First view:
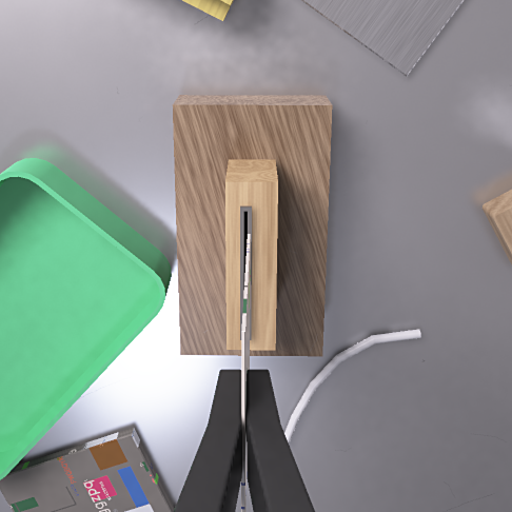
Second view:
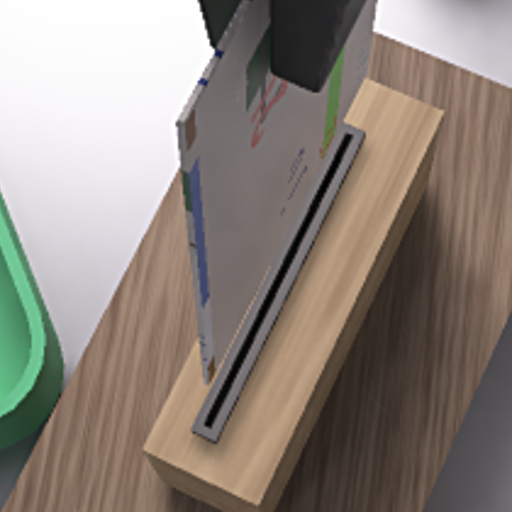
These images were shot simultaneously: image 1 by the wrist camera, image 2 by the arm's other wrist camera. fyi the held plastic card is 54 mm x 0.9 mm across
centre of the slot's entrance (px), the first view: [245, 275]
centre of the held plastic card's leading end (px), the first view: [248, 305]
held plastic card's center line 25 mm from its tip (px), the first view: [247, 333]
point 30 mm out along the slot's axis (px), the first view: [244, 309]
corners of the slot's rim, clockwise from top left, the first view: [244, 213], [247, 213], [247, 334], [244, 334]
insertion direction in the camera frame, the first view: [0.01, -0.30, 0.96]
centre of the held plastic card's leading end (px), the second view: [288, 223]
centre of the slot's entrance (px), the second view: [280, 276]
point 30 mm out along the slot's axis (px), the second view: [277, 222]
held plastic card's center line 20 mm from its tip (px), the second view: [291, 168]
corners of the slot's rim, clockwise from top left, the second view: [343, 136], [351, 139], [213, 424], [205, 420]
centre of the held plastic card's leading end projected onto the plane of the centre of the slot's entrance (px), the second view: [290, 275]
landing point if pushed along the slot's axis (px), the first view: [249, 273]

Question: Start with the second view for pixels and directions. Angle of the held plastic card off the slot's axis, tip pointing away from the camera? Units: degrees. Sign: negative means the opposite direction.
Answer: -5

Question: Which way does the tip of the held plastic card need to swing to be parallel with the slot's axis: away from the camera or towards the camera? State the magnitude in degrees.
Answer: 5° away

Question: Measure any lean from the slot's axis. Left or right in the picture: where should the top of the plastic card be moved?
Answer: Left

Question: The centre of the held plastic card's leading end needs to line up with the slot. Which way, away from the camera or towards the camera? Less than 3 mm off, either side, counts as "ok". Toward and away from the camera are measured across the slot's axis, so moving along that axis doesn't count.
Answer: ok

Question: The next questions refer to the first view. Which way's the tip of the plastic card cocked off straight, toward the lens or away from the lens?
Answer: Away

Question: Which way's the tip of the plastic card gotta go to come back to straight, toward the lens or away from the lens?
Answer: Toward
